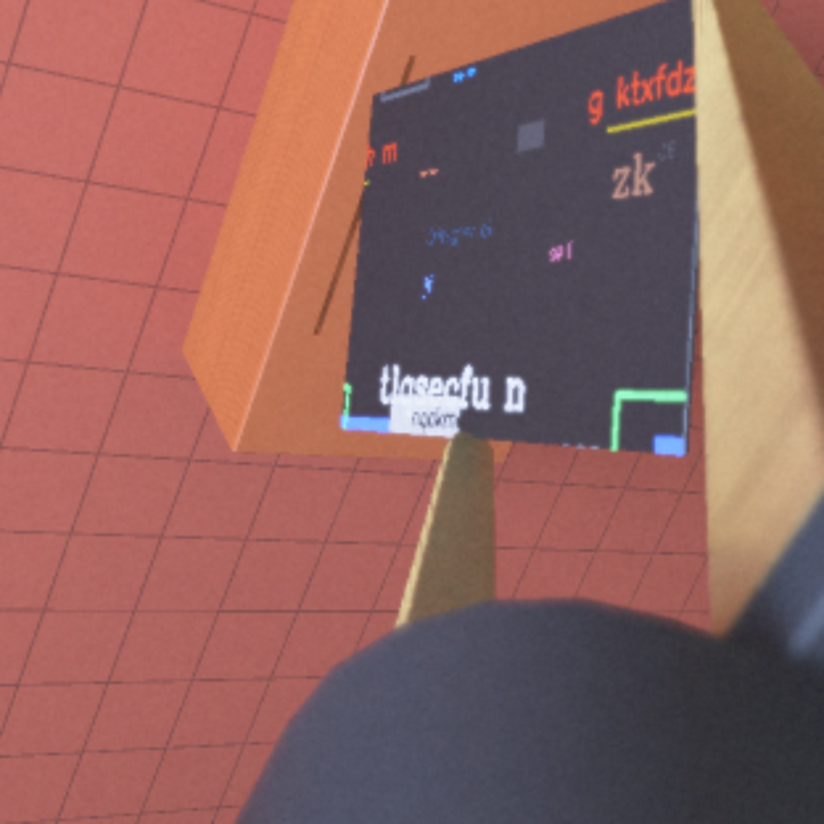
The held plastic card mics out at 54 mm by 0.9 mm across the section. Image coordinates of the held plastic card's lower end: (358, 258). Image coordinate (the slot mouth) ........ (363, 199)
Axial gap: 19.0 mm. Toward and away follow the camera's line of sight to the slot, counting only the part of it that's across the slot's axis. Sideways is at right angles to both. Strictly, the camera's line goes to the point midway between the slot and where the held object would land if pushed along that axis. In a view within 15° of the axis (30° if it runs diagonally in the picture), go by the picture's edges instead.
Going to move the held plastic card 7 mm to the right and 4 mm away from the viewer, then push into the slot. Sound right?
Not yet. Swing the held plastic card's rear end 24° to the left and 21° away from the viewer, pivoting on its tip. Then make that move, and guide it straight in.
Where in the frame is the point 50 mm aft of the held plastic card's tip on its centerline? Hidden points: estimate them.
(527, 236)
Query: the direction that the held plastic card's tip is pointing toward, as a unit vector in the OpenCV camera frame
[-0.58, 0.11, 0.81]
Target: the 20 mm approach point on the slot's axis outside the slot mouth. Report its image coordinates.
(406, 252)
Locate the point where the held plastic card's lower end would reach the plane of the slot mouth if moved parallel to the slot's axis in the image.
(319, 206)
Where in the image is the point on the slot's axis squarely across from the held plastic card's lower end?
(404, 249)
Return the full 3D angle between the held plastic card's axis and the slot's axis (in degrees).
31°
